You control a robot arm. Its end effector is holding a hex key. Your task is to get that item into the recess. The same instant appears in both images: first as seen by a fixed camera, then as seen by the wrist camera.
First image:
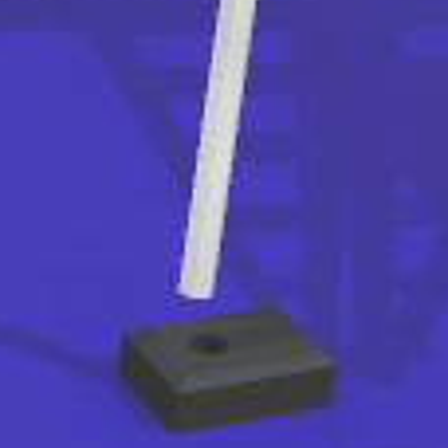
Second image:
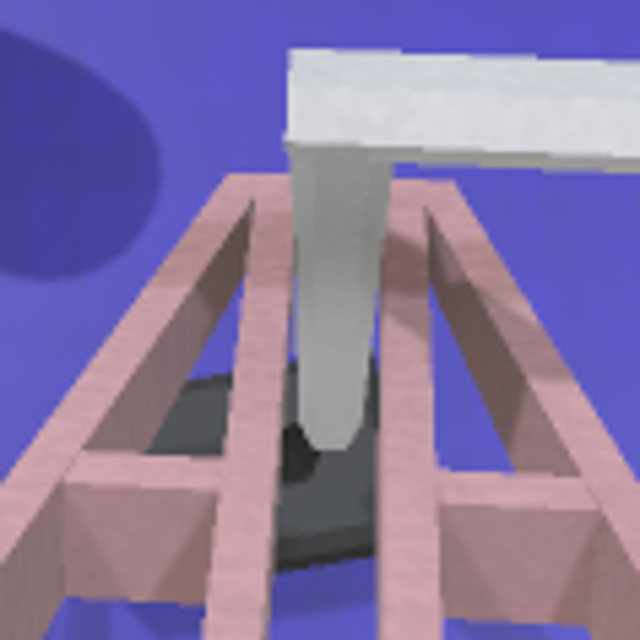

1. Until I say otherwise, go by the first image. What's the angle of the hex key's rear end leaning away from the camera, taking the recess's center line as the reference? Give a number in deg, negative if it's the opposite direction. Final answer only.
3
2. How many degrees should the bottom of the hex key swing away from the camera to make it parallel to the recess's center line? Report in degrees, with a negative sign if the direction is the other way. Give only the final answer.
3
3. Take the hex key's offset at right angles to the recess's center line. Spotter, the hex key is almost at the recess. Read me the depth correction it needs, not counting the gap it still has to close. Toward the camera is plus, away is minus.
-1.9 mm
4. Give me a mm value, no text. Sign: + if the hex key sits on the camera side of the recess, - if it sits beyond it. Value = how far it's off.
1.9
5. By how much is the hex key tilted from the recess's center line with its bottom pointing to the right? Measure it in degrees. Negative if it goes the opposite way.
1
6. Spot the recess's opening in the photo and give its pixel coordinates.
(208, 344)
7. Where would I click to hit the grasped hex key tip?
(195, 292)
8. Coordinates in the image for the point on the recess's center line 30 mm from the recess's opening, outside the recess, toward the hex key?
(239, 161)
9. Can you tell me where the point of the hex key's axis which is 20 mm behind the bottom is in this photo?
(214, 166)
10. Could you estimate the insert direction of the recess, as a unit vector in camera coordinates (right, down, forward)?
[-0.01, 0.82, 0.57]
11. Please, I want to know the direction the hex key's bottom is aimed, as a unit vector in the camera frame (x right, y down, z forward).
[-0.01, 0.85, 0.53]
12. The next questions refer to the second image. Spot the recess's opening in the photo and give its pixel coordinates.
(287, 455)
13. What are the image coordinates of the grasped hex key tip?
(330, 423)
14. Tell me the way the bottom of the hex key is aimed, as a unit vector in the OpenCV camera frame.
[0.05, 0.32, 0.95]
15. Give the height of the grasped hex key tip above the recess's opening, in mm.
9.3
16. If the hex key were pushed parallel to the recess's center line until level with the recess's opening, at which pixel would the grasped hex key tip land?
(329, 448)
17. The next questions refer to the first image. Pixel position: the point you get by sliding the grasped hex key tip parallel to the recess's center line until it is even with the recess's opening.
(186, 348)
